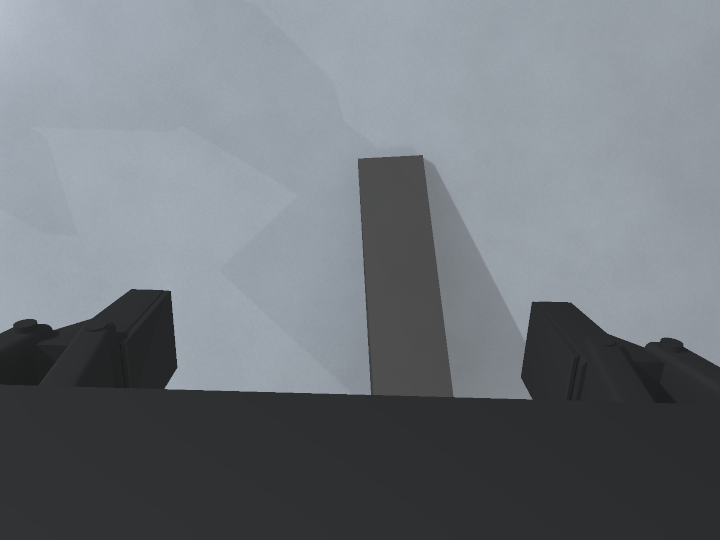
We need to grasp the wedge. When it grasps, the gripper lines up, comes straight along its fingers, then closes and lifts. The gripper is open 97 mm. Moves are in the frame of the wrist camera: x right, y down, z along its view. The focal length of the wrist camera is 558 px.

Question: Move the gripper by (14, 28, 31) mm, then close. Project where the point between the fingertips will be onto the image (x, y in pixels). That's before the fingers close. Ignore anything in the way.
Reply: (394, 408)

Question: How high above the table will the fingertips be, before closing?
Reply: 7 mm

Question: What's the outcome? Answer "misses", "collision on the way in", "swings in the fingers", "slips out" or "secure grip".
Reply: secure grip
